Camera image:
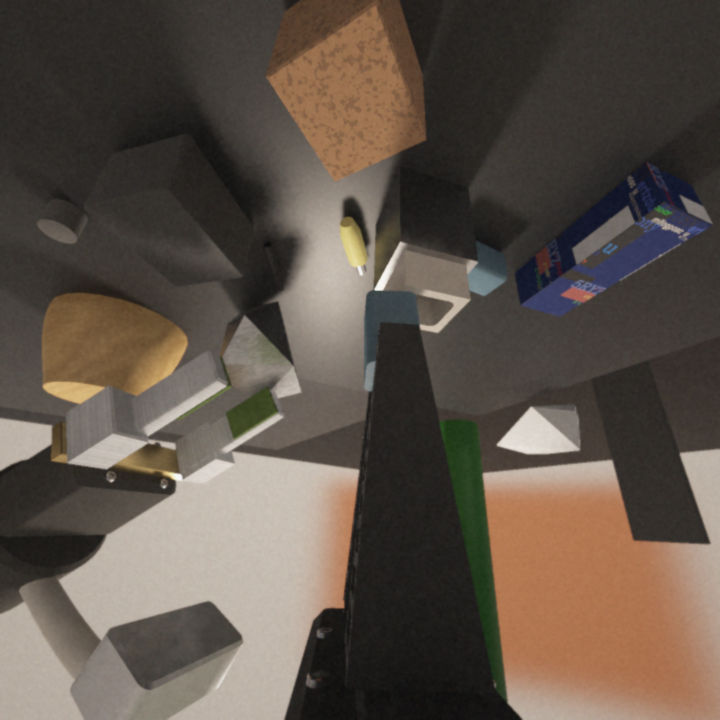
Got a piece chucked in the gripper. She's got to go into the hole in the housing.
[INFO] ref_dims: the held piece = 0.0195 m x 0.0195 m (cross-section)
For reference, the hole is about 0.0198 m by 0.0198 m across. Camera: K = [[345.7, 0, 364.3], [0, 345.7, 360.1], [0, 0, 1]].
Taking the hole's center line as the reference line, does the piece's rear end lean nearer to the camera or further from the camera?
nearer
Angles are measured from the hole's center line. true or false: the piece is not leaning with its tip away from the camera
false
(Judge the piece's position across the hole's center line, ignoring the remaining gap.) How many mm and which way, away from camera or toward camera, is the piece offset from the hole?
6 mm toward the camera.
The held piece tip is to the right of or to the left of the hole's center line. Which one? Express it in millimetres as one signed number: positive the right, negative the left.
-14
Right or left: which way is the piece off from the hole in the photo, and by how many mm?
Left, 14 mm
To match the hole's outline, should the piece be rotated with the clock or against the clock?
with
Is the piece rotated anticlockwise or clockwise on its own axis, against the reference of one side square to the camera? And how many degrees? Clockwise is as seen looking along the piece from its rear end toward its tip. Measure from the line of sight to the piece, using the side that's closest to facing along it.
clockwise, 9°
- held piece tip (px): (389, 308)
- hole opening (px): (423, 311)
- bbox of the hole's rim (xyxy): [392, 292, 457, 327]
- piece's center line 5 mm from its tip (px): (389, 317)
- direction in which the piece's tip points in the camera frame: [0.00, -0.82, 0.58]
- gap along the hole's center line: 2 mm
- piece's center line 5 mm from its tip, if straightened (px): (389, 319)
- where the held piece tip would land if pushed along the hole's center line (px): (389, 304)
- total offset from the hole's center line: 15 mm
